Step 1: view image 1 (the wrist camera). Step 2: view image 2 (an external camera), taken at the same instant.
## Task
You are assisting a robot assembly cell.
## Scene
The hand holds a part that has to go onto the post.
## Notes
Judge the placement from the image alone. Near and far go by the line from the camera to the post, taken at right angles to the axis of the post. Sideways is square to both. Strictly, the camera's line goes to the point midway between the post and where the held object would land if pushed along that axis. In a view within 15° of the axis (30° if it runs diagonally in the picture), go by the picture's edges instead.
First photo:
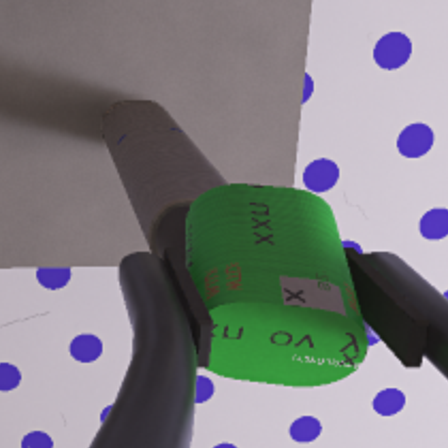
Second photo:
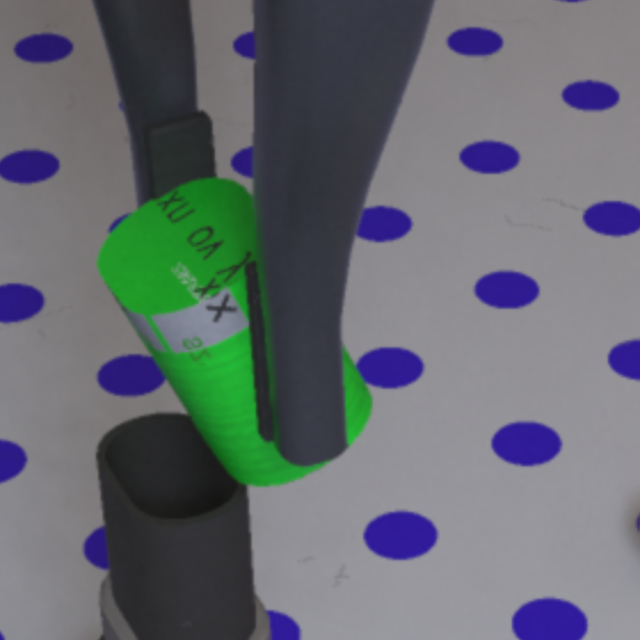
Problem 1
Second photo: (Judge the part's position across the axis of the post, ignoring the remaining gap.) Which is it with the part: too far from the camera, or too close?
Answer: Too far from the camera, 2.6 mm.
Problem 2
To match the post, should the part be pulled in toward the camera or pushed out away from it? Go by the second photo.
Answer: Pulled in
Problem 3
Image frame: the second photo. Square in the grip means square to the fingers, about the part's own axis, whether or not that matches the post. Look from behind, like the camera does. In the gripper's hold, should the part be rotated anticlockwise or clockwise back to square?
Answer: It should be rotated clockwise by 2 degrees.
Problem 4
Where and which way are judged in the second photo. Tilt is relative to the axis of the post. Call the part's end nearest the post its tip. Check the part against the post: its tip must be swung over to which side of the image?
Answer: Left
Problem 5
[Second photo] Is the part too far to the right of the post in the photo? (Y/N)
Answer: Y
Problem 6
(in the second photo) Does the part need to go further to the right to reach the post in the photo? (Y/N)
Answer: N
